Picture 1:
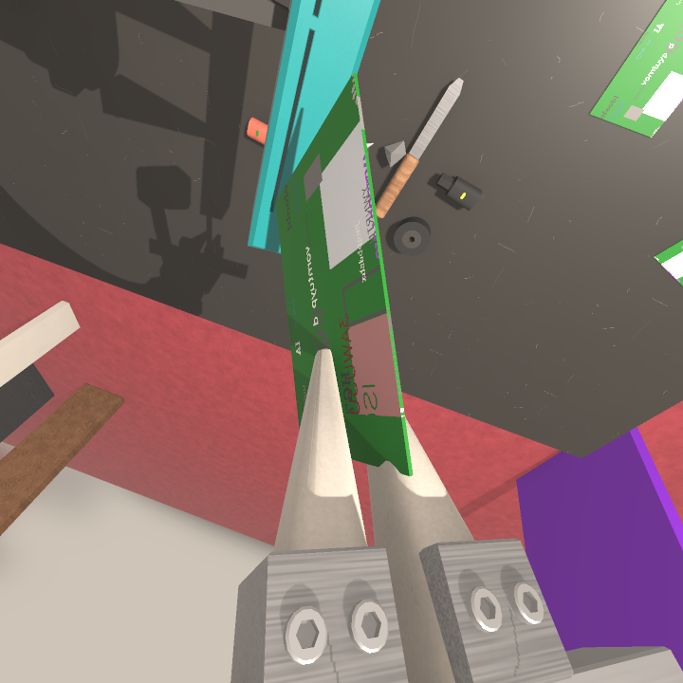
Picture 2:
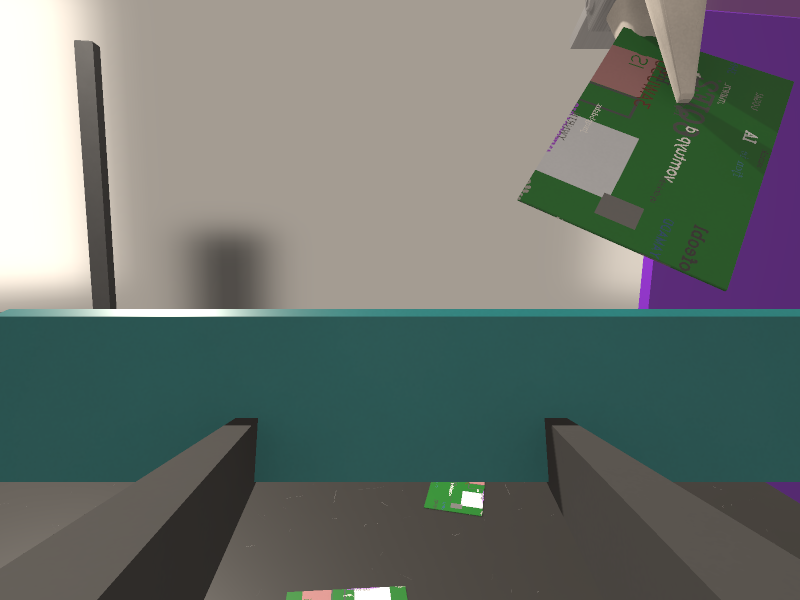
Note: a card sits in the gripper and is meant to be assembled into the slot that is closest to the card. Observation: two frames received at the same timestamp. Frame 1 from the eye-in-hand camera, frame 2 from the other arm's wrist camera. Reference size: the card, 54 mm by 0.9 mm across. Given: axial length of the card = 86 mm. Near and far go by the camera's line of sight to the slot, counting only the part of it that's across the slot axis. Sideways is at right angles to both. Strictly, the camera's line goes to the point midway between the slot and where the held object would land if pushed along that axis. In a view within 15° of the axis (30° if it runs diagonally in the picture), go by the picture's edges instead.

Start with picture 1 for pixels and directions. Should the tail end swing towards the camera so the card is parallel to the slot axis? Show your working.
If it were straight, the card would be seen about 19° from end-on
It's seen about 53° from end-on
Its tail end leans 53 - 19 = 34° away from the camera, so its tip points towards the camera
=> Yes

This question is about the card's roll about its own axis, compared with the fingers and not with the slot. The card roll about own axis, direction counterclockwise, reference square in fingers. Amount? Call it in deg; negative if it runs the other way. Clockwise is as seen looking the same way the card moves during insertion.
-9

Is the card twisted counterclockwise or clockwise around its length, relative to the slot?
Clockwise

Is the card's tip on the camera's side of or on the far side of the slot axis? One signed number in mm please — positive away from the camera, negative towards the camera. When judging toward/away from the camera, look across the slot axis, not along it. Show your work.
Picture 1: tip at [306, 152], slot at [288, 136]
Picture 2: tip at [615, 242], slot at [645, 312]
Let g be the gap along the axis, d the offset away from picture 1's camera, and s the offset to the right in picture 1
s ≈ 5.3 mm
In picture 1 it looks 3.5 mm out along the axis: 0.29 g + 0.96 d - 0.07 s = 3.5
In picture 2 it looks 18.0 mm out along the axis: 0.99 g - 0.12 d - 0.12 s = 18.0
Solving: g = 18.6 mm, d = -1.6 mm
=> -1.6

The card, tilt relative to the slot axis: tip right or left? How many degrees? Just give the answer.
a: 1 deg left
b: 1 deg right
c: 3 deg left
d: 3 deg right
c
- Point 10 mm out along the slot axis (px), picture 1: [288, 147]
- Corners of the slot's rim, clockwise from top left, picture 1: [308, 33], [313, 36], [273, 210], [270, 209]
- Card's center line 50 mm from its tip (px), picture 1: [326, 321]
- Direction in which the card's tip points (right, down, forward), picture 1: [-0.12, -0.99, 0.11]
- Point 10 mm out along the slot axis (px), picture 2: [641, 271]
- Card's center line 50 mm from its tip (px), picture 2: [672, 121]
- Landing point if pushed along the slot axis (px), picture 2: [623, 316]
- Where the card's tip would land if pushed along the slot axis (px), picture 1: [304, 131]

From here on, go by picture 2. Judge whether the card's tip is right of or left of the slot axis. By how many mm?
Left, 4.8 mm
